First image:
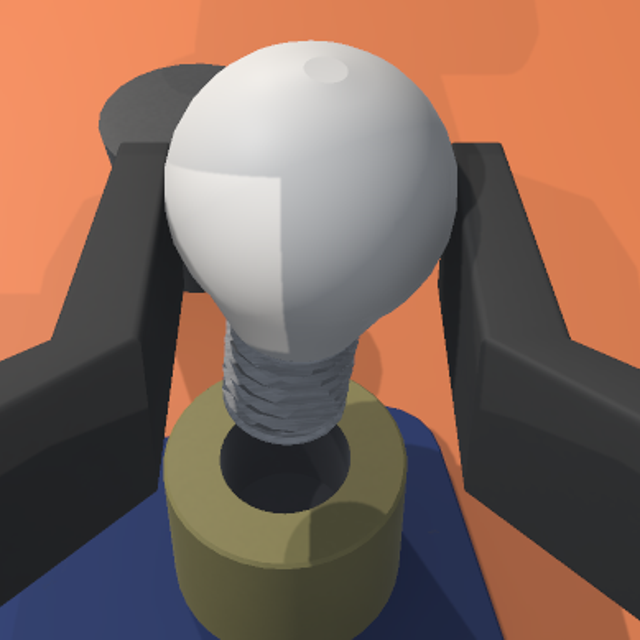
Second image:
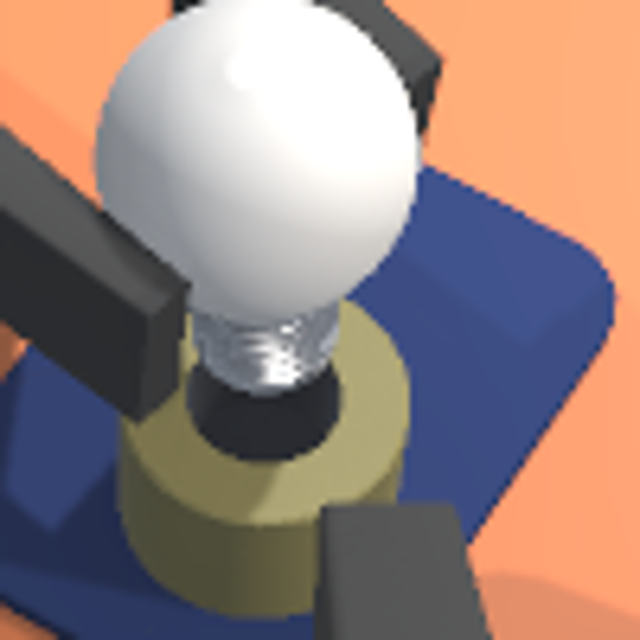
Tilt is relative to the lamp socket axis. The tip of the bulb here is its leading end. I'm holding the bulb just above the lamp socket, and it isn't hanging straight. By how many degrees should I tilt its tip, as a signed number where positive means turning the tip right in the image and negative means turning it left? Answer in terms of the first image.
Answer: 6°

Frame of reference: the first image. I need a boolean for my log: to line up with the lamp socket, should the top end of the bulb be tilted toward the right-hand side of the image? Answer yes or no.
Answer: no

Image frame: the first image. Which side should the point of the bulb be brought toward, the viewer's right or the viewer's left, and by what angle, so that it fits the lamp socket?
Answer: The viewer's right, 6°
